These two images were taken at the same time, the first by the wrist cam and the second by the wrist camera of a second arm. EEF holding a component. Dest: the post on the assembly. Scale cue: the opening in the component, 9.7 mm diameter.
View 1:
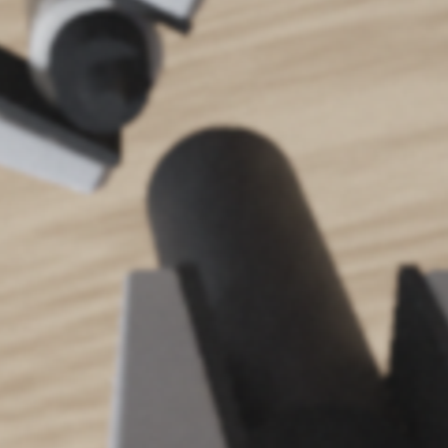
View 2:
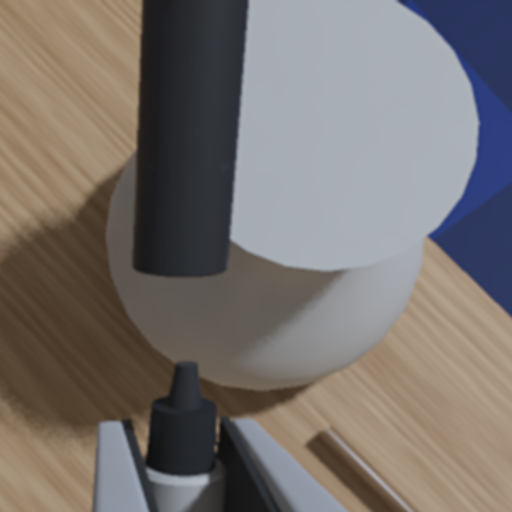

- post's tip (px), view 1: (108, 107)
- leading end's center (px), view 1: (221, 197)
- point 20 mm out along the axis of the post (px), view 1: (126, 195)
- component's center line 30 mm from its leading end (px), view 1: (275, 364)
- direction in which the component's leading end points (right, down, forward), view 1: [-0.02, -0.47, 0.88]
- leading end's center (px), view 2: (179, 269)
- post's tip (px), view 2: (186, 363)
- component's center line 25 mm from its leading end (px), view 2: (192, 49)
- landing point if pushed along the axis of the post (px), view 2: (175, 345)
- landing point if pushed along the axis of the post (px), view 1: (207, 154)
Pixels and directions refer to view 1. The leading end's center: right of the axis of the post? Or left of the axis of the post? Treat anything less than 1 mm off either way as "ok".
right
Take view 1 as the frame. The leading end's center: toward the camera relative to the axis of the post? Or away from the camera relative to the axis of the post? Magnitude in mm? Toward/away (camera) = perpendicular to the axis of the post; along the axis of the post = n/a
away, 6.3 mm
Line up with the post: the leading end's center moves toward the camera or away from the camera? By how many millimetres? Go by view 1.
toward, 6.3 mm
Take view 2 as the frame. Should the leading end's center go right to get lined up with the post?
yes
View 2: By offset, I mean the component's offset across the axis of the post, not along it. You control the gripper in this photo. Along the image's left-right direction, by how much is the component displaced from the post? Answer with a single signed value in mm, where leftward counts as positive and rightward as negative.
+1.6 mm
